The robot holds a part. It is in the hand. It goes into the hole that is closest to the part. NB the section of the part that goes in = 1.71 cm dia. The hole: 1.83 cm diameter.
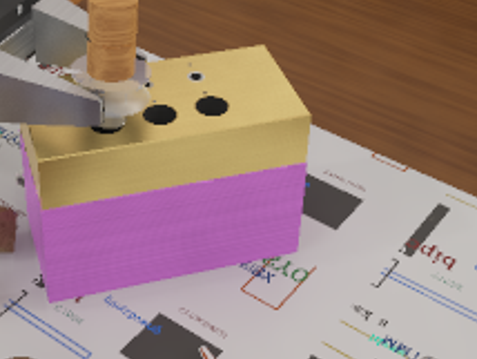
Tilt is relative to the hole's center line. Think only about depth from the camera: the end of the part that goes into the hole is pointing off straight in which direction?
Toward the camera
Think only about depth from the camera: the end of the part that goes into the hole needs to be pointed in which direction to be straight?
Away from the camera
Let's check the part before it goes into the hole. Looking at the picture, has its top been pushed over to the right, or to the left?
Right
